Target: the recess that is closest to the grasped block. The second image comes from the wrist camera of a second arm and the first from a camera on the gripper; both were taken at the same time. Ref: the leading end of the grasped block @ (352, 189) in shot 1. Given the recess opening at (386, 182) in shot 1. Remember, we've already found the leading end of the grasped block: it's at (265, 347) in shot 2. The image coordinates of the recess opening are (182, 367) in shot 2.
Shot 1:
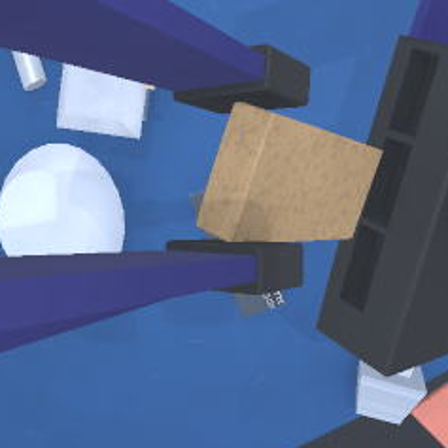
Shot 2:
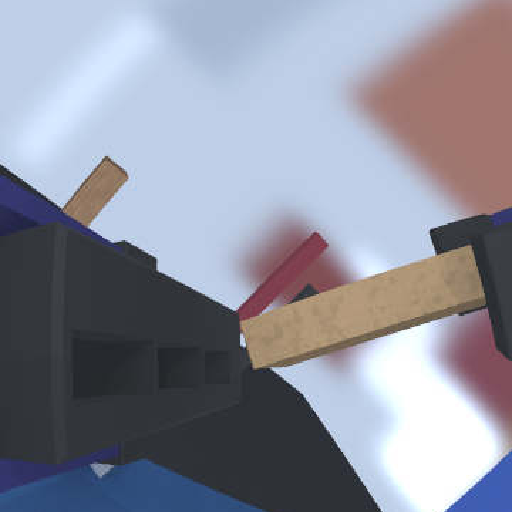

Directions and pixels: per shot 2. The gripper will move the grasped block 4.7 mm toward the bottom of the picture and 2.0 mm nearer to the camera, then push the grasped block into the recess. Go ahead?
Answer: No. Tilt the grasped block's tail end 16° toward the bottom of the picture and 7° further from the camera, pivoting on its tip. Then make that move, and slide it straight in.
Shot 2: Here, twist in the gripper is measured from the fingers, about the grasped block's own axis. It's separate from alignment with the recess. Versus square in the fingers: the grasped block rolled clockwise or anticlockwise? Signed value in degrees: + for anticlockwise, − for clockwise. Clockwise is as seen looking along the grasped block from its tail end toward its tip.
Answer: -20
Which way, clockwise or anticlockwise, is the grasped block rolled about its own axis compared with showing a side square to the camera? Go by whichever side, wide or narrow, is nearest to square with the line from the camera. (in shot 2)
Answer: clockwise
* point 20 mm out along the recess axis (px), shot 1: (348, 179)
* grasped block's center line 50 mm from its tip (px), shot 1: (265, 176)
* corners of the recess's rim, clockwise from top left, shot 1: (385, 136), (412, 146), (387, 229), (362, 216)
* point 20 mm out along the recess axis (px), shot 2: (255, 366)
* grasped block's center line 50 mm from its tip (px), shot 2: (451, 287)
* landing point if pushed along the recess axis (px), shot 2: (184, 350)
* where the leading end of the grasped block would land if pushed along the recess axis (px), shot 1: (395, 191)
